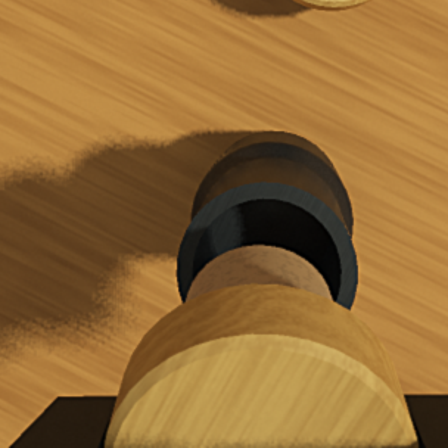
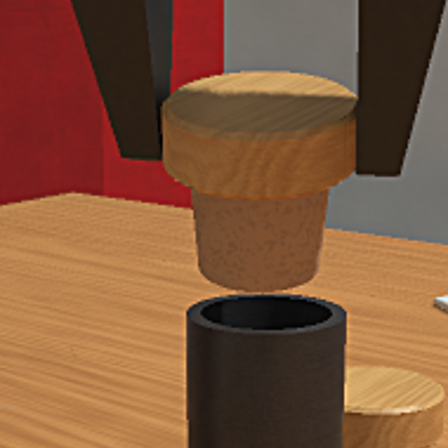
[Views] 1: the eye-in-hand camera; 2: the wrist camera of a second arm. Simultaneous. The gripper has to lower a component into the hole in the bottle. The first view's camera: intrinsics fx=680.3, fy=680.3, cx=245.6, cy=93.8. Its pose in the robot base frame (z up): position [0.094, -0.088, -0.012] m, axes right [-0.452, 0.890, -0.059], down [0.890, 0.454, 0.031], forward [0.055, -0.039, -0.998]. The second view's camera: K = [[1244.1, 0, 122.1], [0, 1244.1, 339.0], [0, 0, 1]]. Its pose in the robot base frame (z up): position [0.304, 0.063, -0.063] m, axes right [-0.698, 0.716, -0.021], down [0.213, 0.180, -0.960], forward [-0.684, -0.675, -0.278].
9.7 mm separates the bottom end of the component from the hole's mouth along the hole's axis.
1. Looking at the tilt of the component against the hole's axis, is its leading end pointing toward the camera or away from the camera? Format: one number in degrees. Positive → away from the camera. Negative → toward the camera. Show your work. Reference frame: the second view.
If it were straight, the component would be seen about 77° from end-on
It's seen about 64° from end-on
Its back end leans 77 - 64 = 13° toward the camera, so its leading end points away from the camera
So: 13
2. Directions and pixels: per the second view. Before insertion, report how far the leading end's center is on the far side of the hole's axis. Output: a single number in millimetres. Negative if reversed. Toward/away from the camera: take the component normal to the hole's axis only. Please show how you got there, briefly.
The second view: leading end at (258, 264), hole at (266, 312)
The first view: leading end at (259, 312), hole at (266, 272)
Let g be the gap along the axis, d the offset away from the second view's camera, and s the offset to the right in the second view
s ≈ -1.4 mm
In the second view it looks 8.7 mm out along the axis: 0.97 g + 0.26 d = 8.7
In the first view it looks 5.8 mm out along the axis: 0.28 g - 0.92 d - 0.27 s = 5.8
Solving: g = 9.8 mm, d = -2.9 mm
So: -2.9
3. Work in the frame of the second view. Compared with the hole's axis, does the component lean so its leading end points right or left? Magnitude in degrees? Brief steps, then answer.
Leading end at (258, 264)
30 mm back along its center line: (260, 106)
If it were straight, that would be at (260, 98)
The difference has a component of 0.2 px right
At about 5.8 px/mm, that's 0.2 / 5.8 = 0.0 mm
Its back end leans asin(0.0 / 30) = 0° that way
So: 0°
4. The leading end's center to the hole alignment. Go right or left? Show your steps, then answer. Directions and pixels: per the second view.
Leading end at (258, 264), hole at (266, 312)
Gap along the axis ≈ 9.7 mm
Pushed straight in, it lands at (258, 316)
Its miss has a component of 7.6 px left
Scale that way ≈ 5.41 px/mm
Offset = 7.6 / 5.41 = 1.4 mm
So: Right
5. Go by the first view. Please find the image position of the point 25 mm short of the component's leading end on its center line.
(260, 436)
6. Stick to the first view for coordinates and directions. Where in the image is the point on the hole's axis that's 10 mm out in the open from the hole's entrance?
(264, 292)
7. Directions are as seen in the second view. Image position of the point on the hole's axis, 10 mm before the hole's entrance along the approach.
(266, 260)
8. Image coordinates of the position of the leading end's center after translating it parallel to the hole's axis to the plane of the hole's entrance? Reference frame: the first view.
(261, 291)
